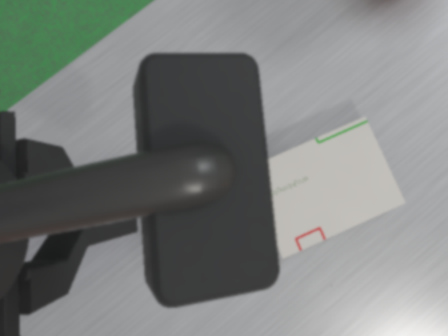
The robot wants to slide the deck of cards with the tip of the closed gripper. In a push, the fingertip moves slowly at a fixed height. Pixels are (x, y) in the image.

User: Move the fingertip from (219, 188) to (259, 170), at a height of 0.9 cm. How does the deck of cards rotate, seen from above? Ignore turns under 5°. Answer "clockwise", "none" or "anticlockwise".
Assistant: clockwise
